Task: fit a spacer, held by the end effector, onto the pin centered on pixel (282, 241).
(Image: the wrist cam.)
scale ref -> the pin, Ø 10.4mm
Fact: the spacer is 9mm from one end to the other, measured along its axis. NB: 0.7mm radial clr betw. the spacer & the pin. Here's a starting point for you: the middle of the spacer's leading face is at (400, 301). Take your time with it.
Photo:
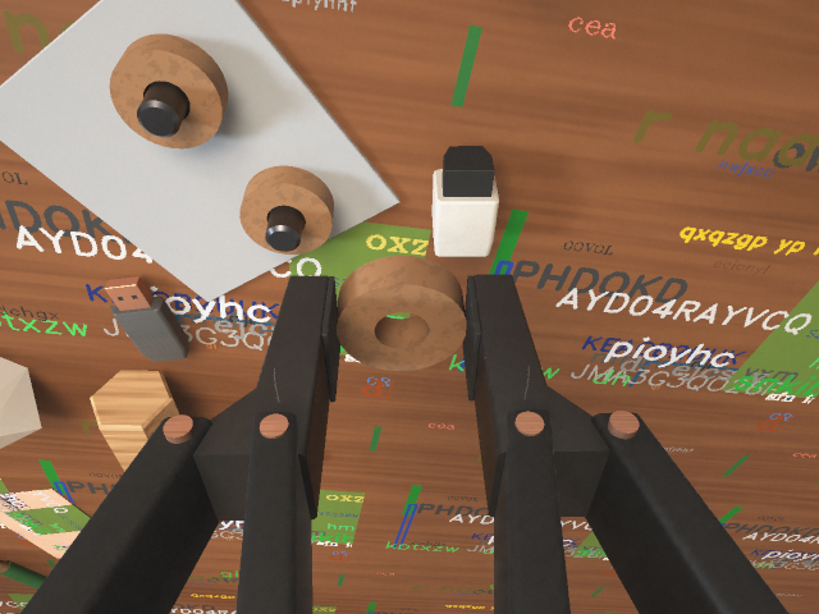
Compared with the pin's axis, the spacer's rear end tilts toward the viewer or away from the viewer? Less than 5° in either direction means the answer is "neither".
neither
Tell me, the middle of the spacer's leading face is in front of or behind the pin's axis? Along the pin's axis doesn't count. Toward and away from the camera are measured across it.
in front
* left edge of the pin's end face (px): (268, 239)
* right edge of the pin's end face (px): (296, 242)
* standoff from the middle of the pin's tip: 44.3 mm
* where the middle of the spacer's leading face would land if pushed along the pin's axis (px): (400, 183)
